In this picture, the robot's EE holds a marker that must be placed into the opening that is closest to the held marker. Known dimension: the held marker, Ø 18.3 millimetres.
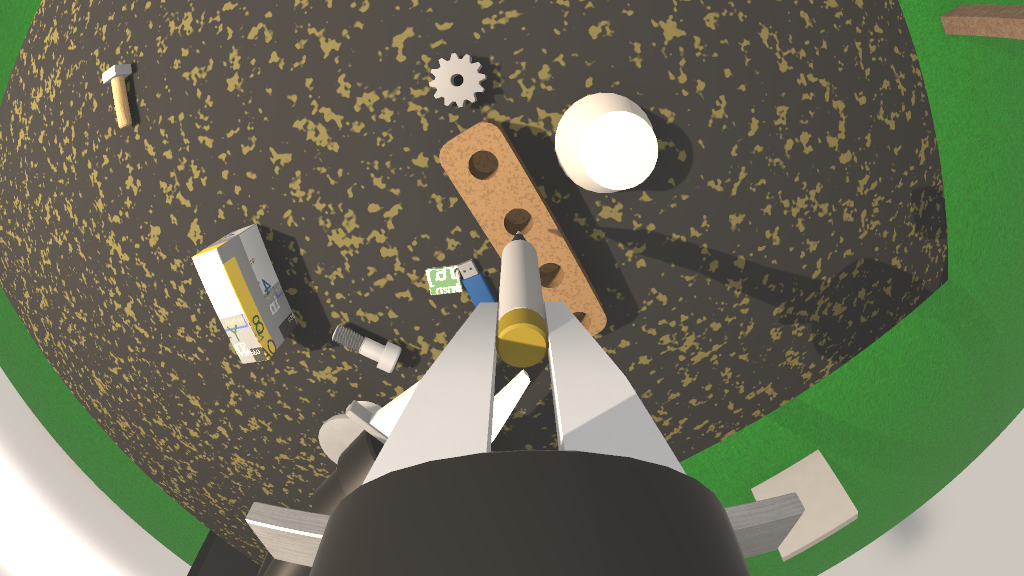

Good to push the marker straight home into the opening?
Yes. It's lined up and straight, so slide it straight in.
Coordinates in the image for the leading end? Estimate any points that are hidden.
[518, 232]
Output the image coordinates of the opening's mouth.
[518, 222]
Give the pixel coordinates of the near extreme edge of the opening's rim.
[517, 208]
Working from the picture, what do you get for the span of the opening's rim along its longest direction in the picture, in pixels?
29 px
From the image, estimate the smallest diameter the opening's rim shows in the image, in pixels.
28 px
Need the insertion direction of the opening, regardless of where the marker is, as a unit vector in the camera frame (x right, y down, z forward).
[0.00, -0.43, 0.90]
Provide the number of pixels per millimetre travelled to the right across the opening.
1.5
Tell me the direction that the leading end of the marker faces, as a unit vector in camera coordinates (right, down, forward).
[0.00, -0.43, 0.90]
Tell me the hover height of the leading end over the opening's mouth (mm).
21.5 mm
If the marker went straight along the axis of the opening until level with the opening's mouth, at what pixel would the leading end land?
[518, 222]
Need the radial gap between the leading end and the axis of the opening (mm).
0.0 mm
